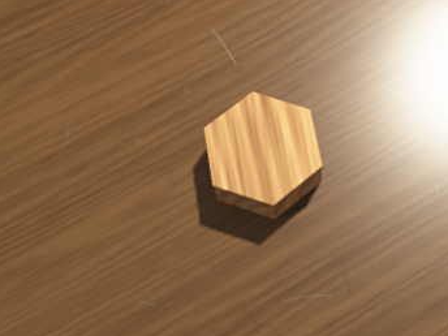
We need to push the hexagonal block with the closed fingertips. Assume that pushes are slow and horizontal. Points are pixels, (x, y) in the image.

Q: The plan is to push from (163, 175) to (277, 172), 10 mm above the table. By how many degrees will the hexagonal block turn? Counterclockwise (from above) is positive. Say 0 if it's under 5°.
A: 39
